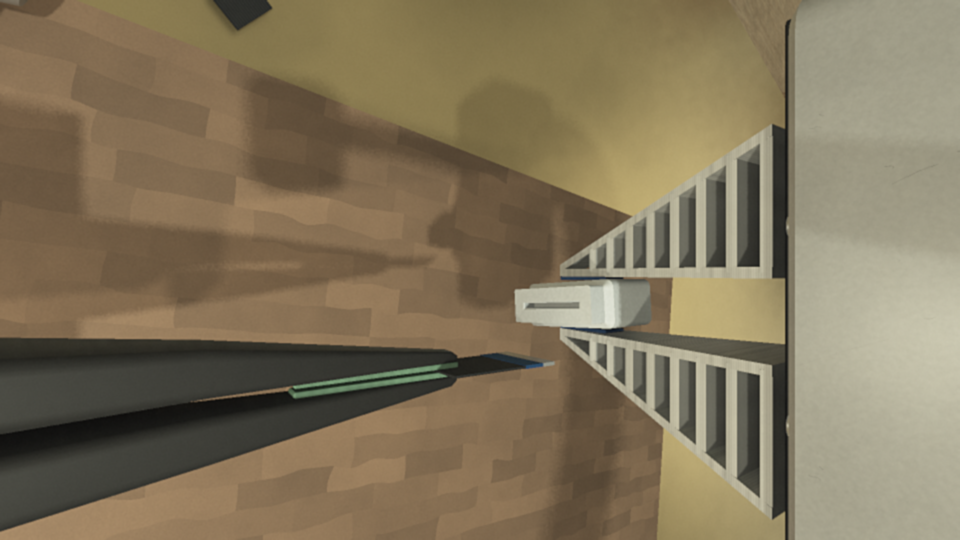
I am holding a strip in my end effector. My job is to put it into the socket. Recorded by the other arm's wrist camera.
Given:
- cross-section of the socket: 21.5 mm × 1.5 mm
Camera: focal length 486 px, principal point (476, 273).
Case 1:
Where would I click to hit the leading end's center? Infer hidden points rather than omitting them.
(529, 357)
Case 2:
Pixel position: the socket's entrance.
(549, 305)
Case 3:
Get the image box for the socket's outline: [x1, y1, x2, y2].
[524, 302, 578, 308]
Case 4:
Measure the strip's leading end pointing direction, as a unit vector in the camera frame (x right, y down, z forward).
[0.83, 0.00, 0.56]
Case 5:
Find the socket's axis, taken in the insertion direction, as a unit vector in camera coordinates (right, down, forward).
[0.82, 0.00, 0.57]
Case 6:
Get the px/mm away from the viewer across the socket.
2.5
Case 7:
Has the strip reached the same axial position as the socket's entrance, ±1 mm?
Yes
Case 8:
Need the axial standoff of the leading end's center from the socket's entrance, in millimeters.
1 mm
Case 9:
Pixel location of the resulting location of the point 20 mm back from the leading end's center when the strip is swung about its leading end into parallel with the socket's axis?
(471, 365)
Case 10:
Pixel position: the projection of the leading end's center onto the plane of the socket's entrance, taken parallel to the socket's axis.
(530, 357)
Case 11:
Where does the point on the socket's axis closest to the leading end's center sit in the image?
(548, 305)
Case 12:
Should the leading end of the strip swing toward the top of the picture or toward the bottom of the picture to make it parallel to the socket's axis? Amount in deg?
0°
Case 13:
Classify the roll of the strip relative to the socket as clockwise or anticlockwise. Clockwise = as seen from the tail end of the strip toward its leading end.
Clockwise
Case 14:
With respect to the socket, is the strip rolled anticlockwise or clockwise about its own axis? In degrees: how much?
Clockwise, 3°
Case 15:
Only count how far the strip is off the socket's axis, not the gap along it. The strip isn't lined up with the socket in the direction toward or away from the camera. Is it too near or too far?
Too far
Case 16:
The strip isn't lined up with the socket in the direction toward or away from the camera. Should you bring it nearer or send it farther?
Nearer
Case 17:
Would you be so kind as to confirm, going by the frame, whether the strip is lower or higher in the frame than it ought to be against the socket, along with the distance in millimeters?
Lower, 14 mm
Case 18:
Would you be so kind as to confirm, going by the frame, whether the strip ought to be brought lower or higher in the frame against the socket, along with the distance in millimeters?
Higher, 14 mm
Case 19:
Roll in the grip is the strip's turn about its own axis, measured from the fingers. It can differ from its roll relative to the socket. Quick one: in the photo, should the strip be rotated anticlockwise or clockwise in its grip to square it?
It should be rotated clockwise in its grip.
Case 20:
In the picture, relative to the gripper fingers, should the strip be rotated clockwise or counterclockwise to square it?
It should be rotated clockwise.
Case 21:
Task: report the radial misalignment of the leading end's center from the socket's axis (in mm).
17 mm
